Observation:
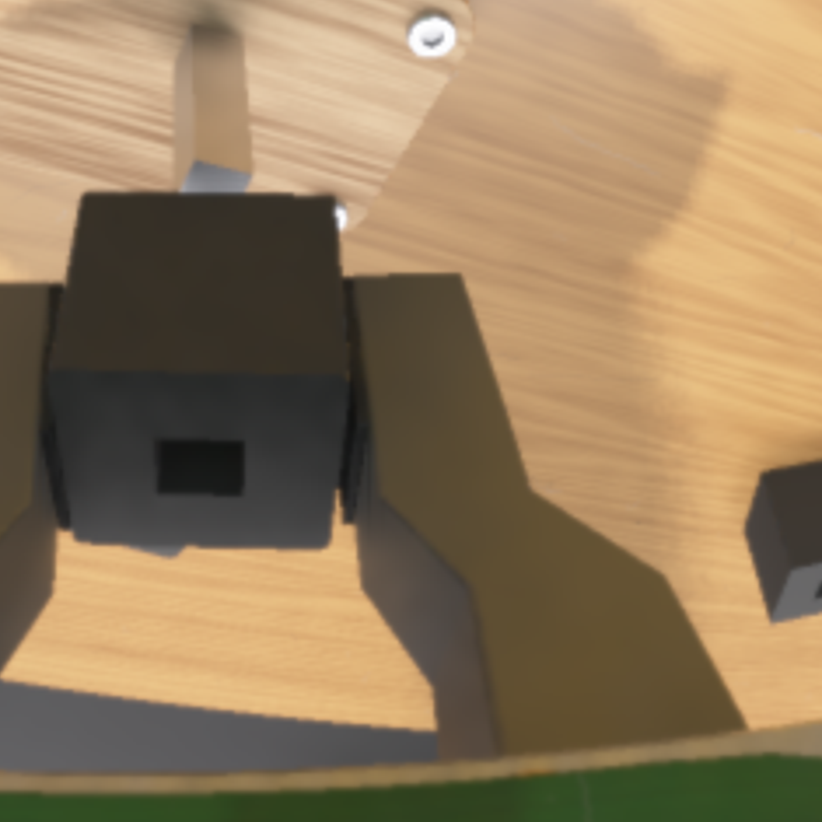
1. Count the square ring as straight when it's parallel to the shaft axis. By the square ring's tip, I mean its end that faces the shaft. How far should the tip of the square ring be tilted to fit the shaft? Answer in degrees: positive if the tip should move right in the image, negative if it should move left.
-3.1°
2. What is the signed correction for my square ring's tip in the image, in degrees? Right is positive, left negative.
-3.1°
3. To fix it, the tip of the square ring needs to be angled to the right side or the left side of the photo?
It needs to be angled to the left side.
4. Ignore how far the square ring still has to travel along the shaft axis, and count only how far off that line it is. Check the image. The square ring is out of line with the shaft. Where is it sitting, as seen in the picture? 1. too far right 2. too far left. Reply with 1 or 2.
2
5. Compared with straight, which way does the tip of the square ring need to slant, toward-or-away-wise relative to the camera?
Toward the camera
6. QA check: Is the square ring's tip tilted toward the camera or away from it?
The tip is tilted 4.3° away from the camera.
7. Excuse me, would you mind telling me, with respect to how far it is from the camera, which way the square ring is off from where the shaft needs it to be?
Too far from the camera
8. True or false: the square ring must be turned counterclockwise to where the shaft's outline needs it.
False
